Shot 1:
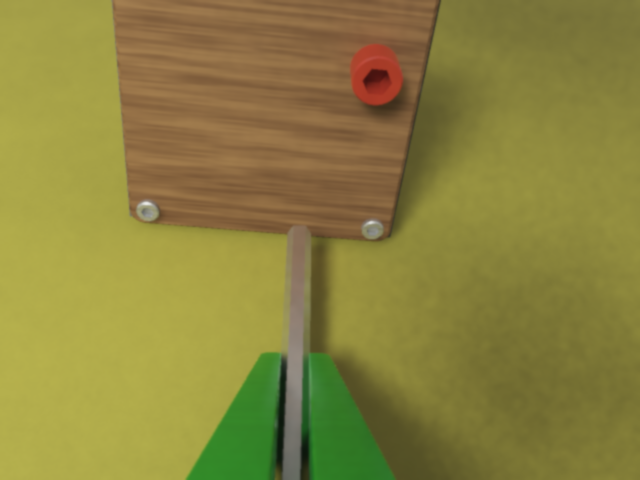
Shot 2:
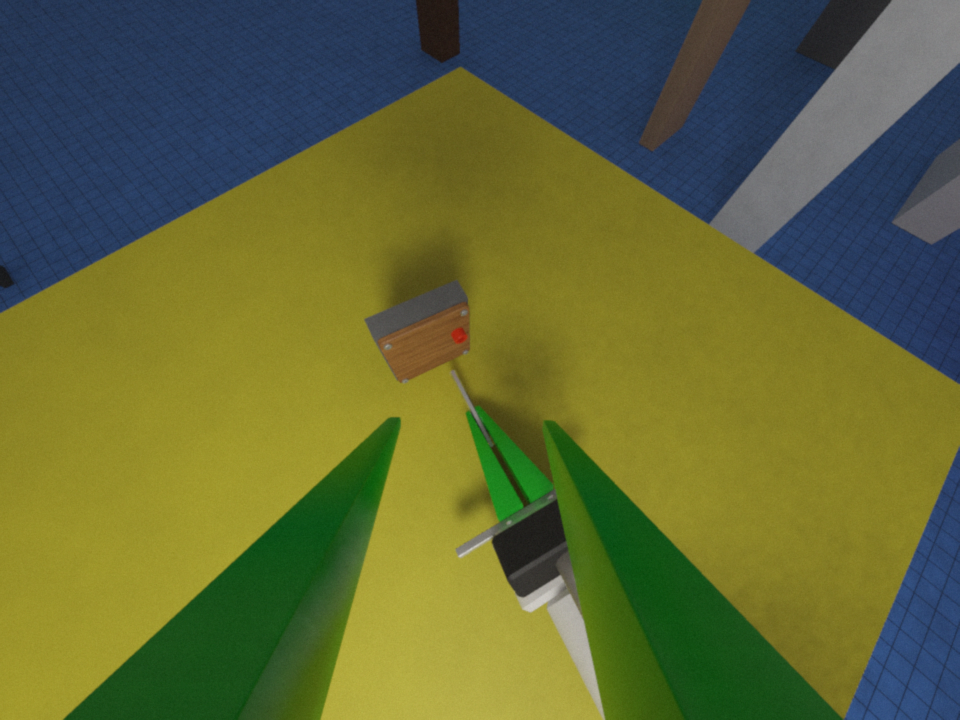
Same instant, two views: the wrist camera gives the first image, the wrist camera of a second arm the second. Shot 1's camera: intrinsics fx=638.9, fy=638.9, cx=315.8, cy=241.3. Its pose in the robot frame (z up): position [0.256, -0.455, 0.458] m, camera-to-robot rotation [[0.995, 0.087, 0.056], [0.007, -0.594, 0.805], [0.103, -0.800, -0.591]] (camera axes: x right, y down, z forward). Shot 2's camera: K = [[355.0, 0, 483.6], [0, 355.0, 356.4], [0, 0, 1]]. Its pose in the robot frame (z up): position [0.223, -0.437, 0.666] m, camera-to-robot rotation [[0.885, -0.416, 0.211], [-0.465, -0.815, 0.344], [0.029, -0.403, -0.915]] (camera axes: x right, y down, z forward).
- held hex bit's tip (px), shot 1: (299, 232)
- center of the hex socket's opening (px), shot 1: (377, 82)
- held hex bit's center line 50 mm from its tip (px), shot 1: (293, 397)
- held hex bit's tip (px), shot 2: (452, 371)
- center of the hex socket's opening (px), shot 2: (461, 339)
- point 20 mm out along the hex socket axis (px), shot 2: (472, 359)
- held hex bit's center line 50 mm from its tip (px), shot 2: (477, 419)
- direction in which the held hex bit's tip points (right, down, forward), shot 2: [-0.47, -0.84, 0.26]
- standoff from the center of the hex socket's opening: 6.7 mm
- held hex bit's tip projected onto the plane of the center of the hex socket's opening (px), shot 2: (448, 365)
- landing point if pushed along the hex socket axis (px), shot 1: (299, 217)

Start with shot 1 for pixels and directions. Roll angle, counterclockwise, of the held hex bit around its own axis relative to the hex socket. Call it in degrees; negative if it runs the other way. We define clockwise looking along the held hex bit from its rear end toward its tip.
3.7

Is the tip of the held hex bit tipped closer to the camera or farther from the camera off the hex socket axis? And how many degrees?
closer, 4.8 degrees

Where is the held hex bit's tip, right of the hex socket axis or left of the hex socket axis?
left

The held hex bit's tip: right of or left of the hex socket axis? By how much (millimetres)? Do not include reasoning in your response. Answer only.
left, 21.0 mm

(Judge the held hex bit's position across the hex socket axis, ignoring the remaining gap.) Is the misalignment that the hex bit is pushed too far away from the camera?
Yes

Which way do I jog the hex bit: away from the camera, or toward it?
toward

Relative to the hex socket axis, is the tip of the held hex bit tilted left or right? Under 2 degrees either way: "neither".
neither

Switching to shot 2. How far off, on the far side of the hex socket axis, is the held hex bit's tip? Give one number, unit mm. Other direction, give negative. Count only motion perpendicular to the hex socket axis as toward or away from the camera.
36.4

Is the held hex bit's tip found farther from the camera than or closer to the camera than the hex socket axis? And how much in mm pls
farther, 36.4 mm

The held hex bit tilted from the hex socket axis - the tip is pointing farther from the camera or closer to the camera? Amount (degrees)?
closer, 4.8 degrees

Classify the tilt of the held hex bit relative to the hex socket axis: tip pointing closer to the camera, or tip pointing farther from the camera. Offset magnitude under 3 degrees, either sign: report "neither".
closer
